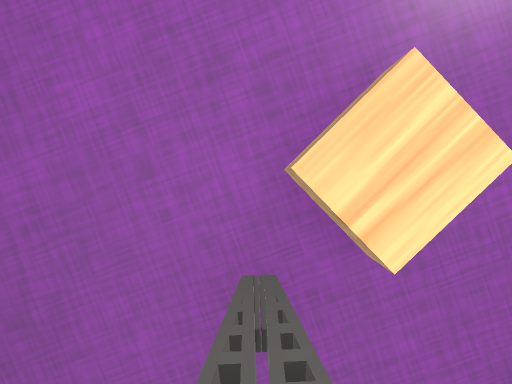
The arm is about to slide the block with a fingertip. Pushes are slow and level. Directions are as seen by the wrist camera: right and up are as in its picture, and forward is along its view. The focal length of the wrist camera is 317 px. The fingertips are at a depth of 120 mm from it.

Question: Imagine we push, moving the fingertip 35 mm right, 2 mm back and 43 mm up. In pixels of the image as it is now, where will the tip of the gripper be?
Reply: (352, 173)

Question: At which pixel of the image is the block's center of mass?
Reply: (387, 164)

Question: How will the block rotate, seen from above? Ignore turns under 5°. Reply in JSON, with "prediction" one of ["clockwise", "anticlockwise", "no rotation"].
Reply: {"prediction": "clockwise"}

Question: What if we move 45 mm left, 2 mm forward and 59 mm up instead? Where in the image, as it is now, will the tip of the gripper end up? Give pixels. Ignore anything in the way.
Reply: (140, 131)

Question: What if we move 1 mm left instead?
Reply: (257, 286)
